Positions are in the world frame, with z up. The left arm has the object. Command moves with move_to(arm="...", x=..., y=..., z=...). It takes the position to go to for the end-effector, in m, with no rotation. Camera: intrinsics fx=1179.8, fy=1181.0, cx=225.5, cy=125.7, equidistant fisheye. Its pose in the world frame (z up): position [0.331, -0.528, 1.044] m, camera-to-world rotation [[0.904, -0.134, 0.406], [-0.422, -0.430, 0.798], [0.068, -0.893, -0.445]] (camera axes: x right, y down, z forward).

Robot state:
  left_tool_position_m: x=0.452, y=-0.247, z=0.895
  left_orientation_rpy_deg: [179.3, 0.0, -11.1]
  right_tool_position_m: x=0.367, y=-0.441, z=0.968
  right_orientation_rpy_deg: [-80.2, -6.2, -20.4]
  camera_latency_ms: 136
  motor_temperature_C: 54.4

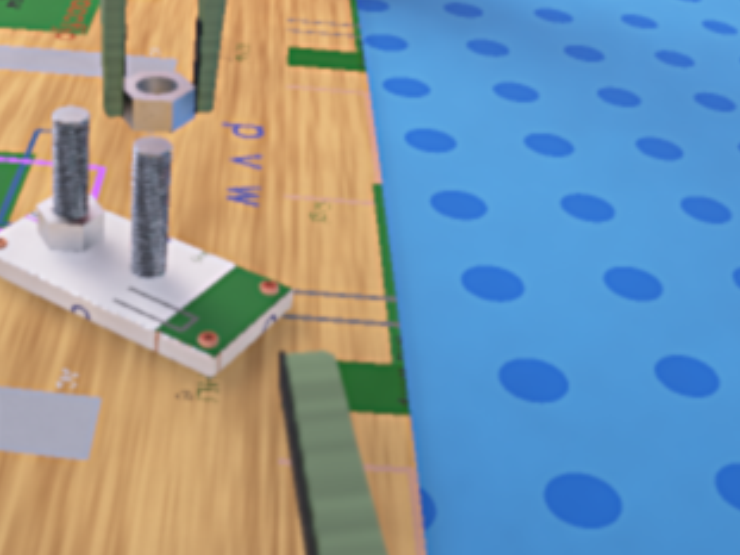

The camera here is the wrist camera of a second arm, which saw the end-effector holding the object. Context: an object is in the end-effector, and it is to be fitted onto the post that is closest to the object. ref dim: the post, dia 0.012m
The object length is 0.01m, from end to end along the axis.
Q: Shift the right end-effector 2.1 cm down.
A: move_to(arm="right", x=0.367, y=-0.441, z=0.947)

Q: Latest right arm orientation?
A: [-80.2, -6.2, -20.4]
